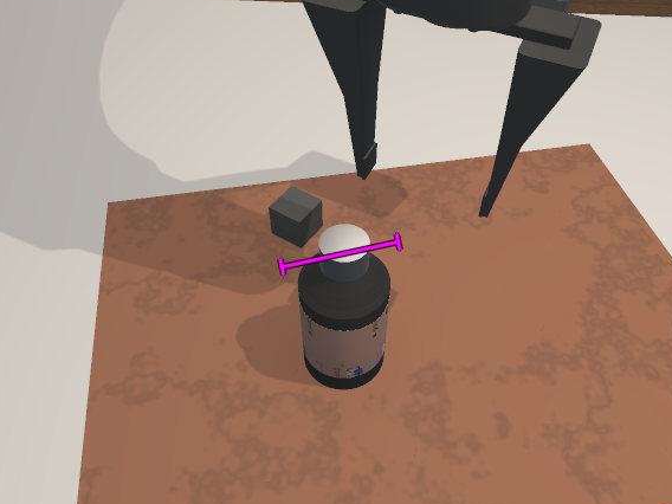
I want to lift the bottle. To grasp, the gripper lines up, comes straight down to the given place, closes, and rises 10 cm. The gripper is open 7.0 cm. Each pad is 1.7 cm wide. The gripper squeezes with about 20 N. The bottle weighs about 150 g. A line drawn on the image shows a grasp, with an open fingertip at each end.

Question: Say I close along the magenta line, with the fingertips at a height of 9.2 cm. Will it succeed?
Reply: Yes.
